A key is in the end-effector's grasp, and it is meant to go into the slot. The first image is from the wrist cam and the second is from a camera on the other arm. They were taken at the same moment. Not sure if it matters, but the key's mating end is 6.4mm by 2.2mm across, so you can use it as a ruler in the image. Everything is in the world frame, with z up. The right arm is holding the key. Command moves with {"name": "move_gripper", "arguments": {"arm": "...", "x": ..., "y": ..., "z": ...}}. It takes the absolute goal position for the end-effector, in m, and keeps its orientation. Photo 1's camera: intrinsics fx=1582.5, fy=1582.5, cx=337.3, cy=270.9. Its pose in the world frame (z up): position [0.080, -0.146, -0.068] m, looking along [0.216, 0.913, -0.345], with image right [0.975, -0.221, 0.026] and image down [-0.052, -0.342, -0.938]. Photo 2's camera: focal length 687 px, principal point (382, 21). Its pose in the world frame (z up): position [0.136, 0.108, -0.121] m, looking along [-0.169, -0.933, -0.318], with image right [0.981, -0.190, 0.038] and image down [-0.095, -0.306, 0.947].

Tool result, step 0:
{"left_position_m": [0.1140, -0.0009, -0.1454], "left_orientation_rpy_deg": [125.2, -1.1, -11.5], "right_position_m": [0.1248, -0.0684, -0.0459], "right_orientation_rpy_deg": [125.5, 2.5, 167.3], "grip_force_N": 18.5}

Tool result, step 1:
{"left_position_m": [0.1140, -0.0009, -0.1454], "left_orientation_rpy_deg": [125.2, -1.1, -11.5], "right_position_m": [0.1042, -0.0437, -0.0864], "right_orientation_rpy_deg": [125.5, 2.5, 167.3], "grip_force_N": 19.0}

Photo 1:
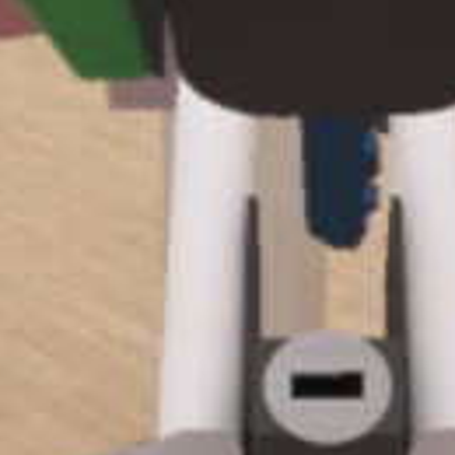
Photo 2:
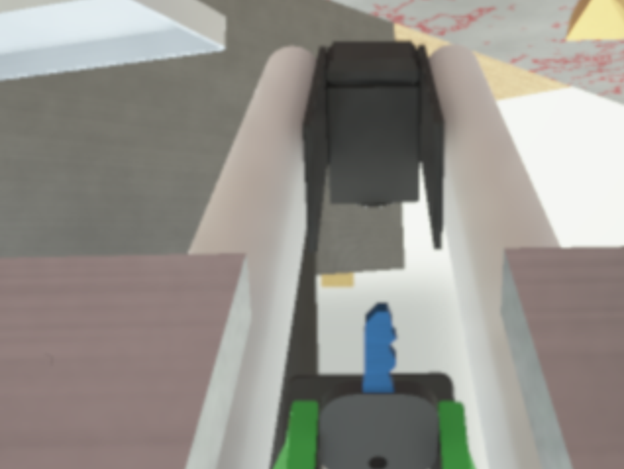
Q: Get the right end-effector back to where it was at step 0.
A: {"name": "move_gripper", "arguments": {"arm": "right", "x": 0.1248, "y": -0.0684, "z": -0.0459}}

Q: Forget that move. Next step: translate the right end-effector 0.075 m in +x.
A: {"name": "move_gripper", "arguments": {"arm": "right", "x": 0.1792, "y": -0.0437, "z": -0.0864}}

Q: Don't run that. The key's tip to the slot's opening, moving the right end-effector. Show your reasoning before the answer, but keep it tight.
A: Now at [0.1042, -0.0437, -0.0864]
Move by [0.0022, 0.0147, -0.0203]
x: 0.1042 + 0.0022 = 0.1064
y: -0.0437 + 0.0147 = -0.0290
z: -0.0864 - 0.0203 = -0.1067
So: {"name": "move_gripper", "arguments": {"arm": "right", "x": 0.1064, "y": -0.0290, "z": -0.1067}}

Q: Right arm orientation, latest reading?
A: [125.5, 2.5, 167.3]
